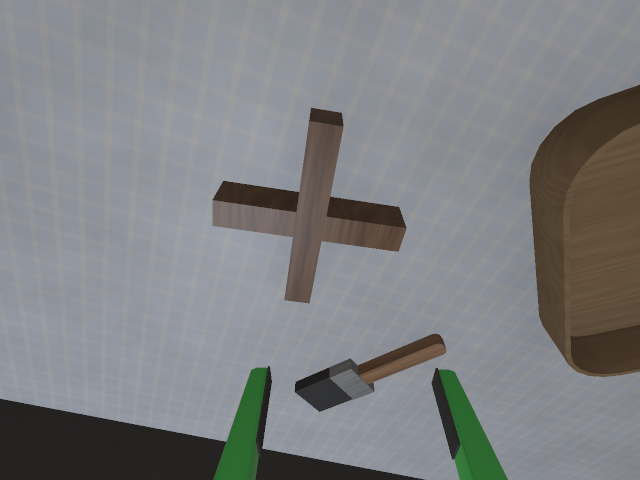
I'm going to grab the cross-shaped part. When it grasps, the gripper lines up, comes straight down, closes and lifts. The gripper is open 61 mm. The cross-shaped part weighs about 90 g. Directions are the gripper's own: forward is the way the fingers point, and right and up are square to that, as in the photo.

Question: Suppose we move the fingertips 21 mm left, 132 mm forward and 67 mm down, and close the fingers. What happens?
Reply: It's held firmly, and lifts cleanly.

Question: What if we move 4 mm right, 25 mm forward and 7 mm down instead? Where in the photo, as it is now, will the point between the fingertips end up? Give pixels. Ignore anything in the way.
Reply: (357, 335)

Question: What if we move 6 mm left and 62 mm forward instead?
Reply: (334, 271)

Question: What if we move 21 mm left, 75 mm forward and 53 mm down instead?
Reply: (308, 322)

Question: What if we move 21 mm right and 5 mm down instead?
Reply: (405, 383)
